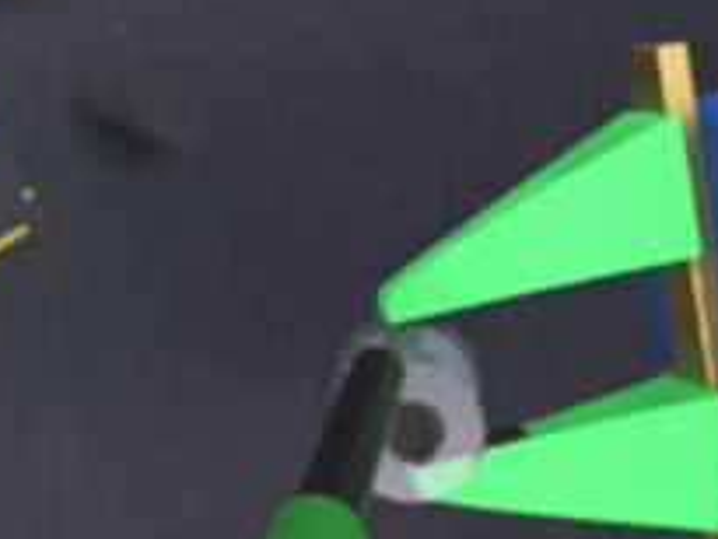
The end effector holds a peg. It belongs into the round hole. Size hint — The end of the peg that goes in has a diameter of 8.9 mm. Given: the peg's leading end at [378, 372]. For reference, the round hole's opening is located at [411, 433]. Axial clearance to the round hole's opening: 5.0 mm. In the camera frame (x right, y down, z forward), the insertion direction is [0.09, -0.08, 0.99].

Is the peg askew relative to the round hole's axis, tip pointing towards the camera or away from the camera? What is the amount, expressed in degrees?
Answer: towards, 8.8 degrees
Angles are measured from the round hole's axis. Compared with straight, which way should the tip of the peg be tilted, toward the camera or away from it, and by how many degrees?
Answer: Away from the camera, 8.8°
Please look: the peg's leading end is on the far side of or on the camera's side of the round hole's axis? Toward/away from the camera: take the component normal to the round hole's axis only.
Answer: camera's side
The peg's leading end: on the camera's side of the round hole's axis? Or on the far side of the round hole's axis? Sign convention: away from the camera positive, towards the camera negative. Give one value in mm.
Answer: -11.7
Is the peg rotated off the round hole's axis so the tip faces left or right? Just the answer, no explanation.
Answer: right
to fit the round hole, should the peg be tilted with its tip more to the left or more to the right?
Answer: left
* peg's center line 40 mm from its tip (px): [327, 515]
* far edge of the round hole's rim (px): [413, 463]
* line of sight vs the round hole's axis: 19.6 degrees
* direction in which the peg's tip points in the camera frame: [0.25, -0.24, 0.94]
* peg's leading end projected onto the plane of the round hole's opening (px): [378, 363]
